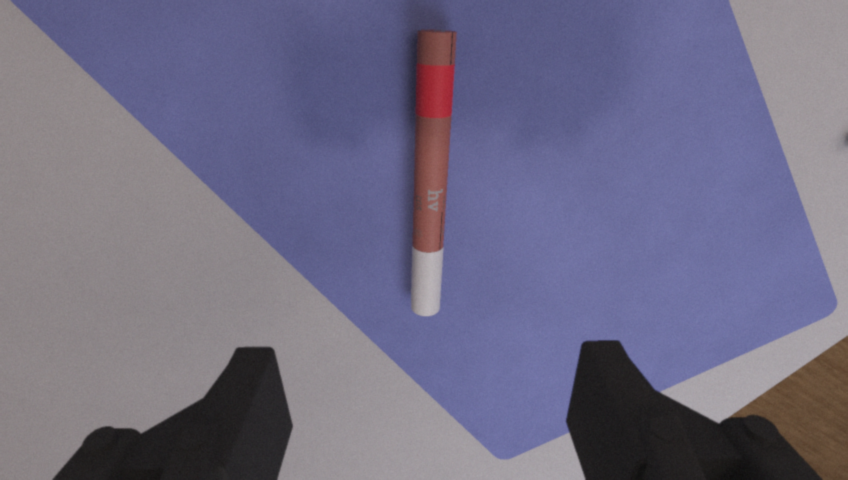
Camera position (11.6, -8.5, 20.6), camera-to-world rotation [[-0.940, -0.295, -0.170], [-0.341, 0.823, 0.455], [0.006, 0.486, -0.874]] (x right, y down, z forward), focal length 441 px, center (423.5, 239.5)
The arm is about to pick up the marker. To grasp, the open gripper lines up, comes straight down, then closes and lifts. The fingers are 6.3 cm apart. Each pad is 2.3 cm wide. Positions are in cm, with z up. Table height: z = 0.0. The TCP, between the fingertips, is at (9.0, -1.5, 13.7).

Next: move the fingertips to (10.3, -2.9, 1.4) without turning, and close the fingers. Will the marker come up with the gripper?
No

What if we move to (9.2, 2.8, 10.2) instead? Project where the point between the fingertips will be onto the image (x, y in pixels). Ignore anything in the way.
(375, 389)
